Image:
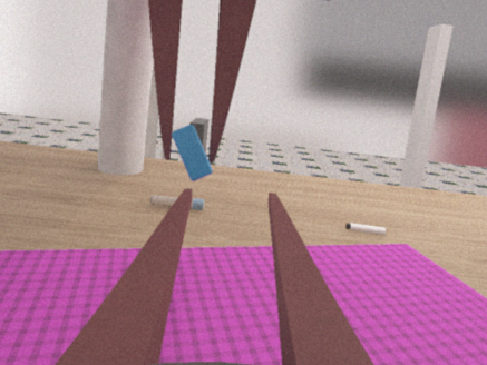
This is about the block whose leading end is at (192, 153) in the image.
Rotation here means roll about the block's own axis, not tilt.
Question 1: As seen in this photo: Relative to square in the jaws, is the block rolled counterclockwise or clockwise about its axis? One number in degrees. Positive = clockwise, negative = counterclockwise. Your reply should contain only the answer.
-27
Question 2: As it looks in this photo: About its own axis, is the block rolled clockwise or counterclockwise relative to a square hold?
Counterclockwise
